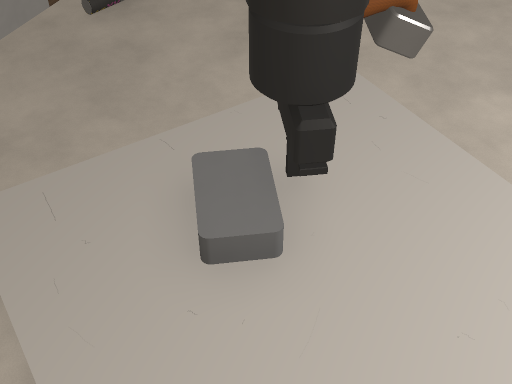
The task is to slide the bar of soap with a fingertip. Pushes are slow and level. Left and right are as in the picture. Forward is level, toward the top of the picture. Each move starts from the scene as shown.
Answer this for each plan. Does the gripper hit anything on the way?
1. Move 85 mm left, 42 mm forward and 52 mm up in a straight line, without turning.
Yes
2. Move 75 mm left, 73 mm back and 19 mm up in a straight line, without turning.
Yes
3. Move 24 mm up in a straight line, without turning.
No
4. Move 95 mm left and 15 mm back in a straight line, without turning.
Yes
